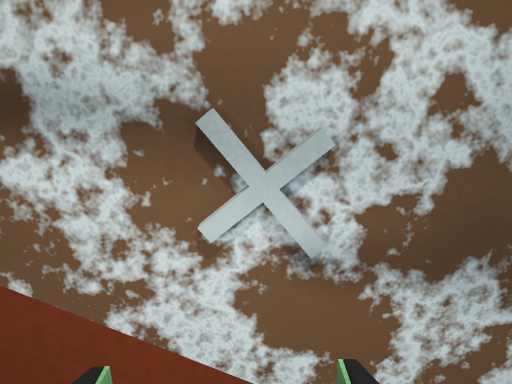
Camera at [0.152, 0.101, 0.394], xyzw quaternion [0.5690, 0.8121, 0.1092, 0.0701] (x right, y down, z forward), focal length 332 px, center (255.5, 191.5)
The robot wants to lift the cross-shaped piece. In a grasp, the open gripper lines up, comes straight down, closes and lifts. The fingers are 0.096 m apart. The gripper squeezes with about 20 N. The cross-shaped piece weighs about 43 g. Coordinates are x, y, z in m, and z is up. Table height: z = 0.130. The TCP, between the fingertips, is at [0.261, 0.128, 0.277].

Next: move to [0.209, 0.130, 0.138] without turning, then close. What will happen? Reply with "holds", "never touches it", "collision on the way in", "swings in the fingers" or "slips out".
holds
